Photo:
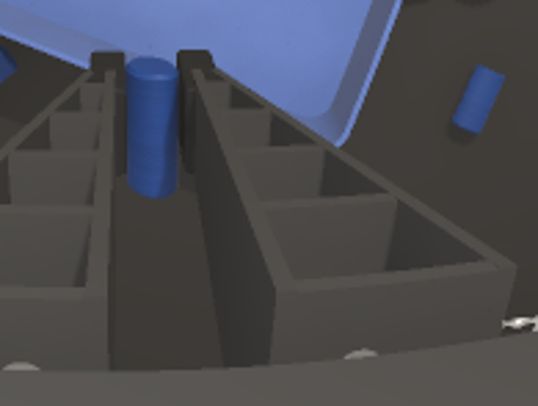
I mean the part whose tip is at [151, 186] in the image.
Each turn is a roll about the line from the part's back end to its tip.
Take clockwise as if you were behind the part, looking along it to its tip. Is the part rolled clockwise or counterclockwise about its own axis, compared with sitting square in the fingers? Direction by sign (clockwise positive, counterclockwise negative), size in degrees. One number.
-19
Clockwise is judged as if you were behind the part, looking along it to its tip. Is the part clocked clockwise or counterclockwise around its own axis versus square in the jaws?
counterclockwise
